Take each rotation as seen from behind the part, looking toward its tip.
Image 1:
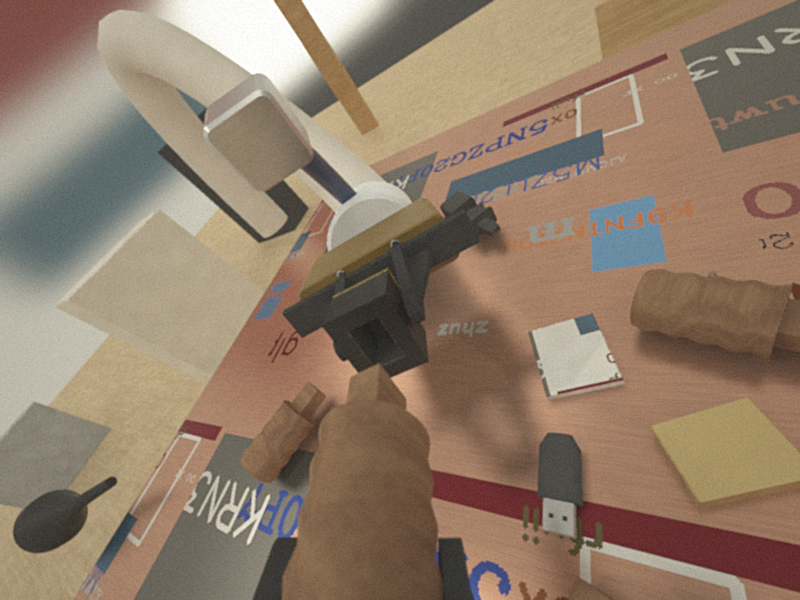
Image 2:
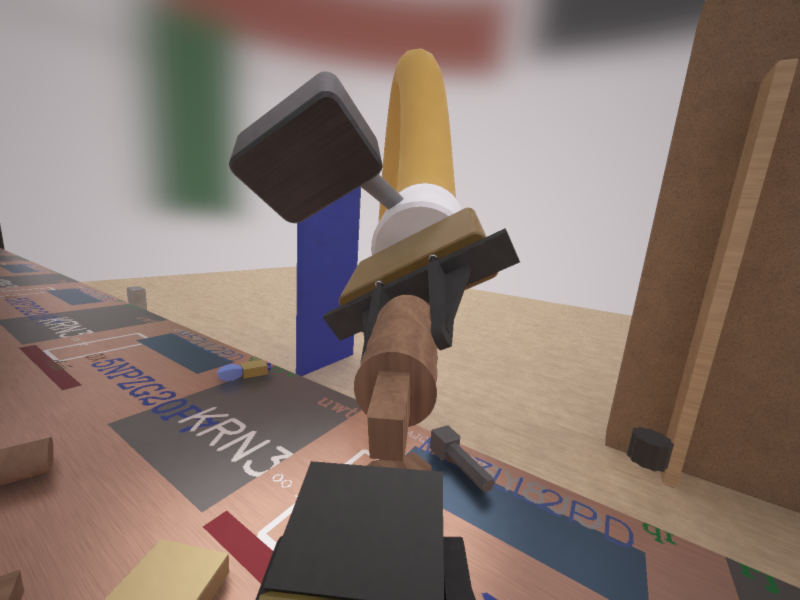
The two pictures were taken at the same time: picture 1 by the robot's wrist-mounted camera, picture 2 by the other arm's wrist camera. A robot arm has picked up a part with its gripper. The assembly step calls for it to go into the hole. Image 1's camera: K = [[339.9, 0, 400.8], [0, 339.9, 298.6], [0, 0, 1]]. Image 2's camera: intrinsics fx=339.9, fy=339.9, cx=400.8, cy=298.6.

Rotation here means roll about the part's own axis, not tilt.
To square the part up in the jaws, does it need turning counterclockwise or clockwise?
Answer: clockwise
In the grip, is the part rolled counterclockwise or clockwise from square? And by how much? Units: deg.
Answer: 29° counterclockwise
